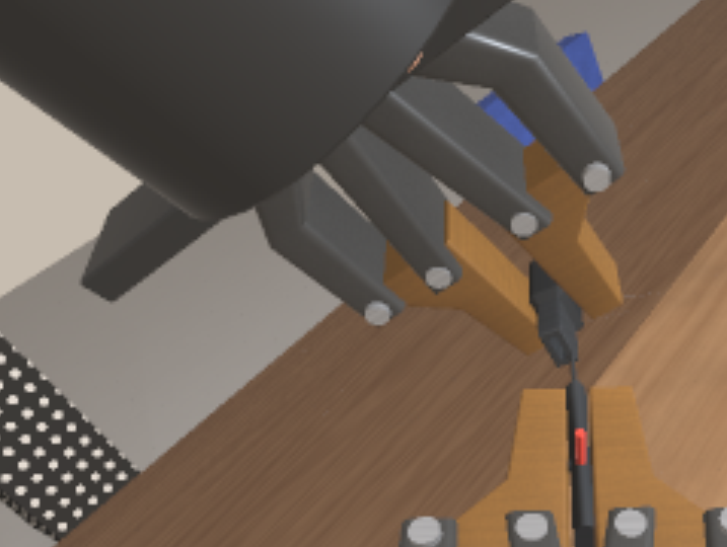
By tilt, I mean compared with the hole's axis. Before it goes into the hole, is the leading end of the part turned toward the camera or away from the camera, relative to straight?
toward
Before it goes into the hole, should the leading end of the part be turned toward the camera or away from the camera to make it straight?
away
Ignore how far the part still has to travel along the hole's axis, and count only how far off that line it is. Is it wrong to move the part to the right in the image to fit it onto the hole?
Yes
